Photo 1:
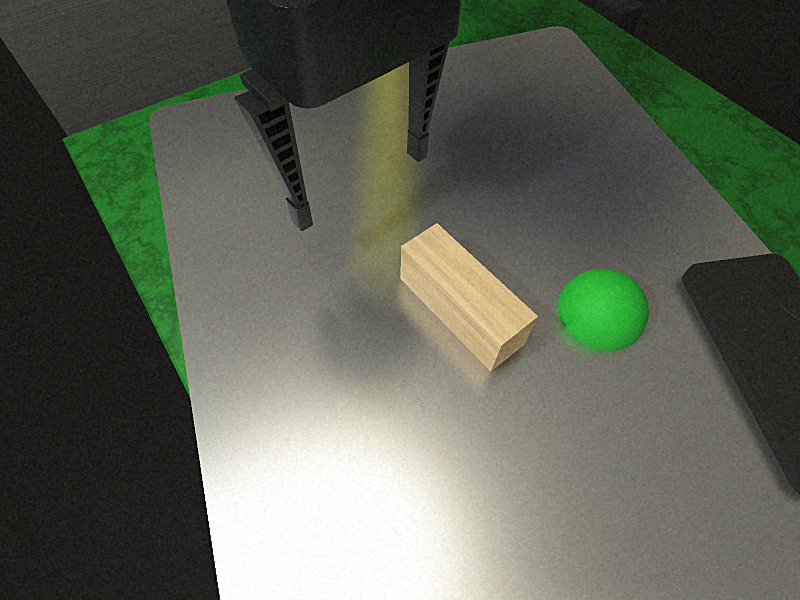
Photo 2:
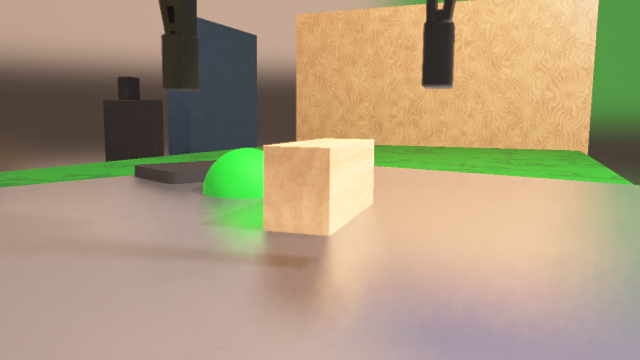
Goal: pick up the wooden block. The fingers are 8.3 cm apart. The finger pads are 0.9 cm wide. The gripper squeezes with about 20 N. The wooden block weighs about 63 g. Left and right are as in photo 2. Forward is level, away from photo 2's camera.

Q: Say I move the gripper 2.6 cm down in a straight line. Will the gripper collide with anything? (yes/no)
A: no
